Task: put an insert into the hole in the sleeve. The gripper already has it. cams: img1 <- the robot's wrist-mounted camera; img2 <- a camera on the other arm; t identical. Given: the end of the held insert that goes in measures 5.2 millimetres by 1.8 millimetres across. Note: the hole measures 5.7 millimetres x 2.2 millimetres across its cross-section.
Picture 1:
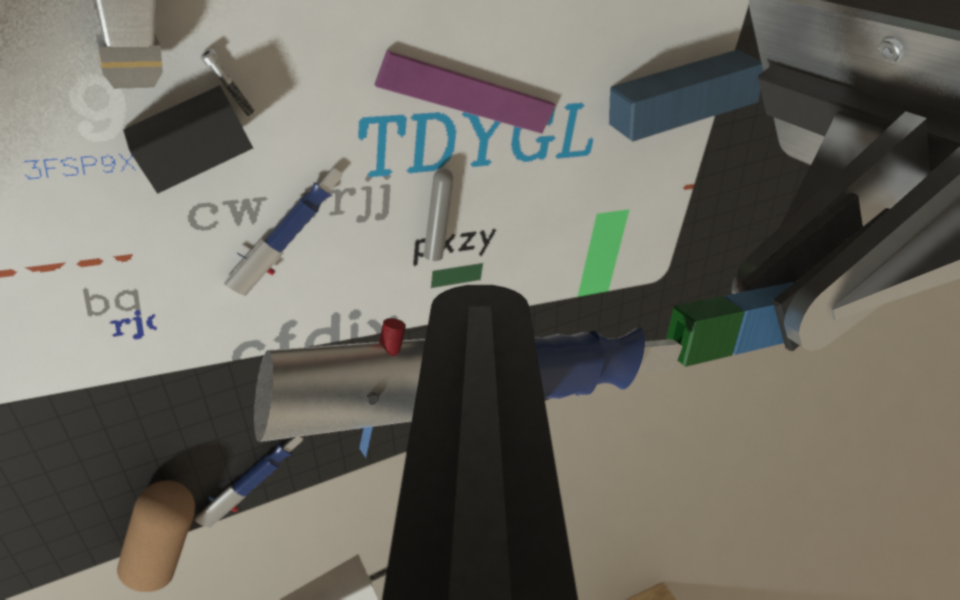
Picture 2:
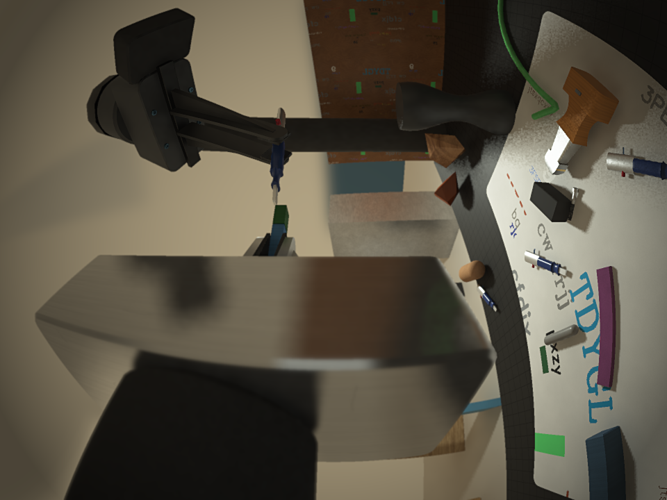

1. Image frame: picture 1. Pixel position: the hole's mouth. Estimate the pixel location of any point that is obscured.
(678, 336)

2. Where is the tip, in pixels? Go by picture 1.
(676, 354)

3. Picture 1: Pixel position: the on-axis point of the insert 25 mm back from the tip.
(566, 365)

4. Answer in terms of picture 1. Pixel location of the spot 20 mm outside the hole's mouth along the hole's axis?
(588, 355)

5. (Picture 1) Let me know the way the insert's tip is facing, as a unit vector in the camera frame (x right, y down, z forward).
[0.83, -0.03, 0.56]

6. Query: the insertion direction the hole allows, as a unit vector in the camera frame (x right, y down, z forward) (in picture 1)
[0.88, -0.15, 0.45]

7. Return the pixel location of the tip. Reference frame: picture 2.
(274, 203)

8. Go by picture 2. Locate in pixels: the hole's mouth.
(282, 209)

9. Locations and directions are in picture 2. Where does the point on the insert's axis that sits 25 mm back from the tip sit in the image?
(277, 167)

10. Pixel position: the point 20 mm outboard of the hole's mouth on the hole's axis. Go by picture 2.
(286, 182)

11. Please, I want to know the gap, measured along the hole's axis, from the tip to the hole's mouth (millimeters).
4.5

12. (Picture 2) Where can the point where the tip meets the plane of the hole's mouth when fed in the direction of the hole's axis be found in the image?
(273, 210)

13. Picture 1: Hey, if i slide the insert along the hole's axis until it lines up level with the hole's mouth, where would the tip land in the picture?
(695, 349)

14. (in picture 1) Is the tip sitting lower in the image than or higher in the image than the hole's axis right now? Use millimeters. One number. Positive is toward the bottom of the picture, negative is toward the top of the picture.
+3.0

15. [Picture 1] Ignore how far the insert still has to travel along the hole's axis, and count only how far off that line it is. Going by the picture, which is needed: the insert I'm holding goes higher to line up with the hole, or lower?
higher

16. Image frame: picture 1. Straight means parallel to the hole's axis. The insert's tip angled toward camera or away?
away

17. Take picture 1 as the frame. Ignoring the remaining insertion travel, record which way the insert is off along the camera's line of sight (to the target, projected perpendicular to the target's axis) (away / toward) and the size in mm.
Toward, 3.7 mm

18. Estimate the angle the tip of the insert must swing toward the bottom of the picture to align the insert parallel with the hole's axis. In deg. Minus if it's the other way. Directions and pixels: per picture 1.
-5

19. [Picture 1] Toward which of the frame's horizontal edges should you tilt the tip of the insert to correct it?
Toward the top edge

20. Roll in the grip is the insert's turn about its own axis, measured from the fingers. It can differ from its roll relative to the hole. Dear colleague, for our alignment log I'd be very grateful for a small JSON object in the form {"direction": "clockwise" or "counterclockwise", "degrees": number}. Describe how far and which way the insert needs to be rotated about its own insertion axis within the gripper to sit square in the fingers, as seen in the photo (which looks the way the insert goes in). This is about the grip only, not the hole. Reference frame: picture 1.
{"direction": "counterclockwise", "degrees": 5}

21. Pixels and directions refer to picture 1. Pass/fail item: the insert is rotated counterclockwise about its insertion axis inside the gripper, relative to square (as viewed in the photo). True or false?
False
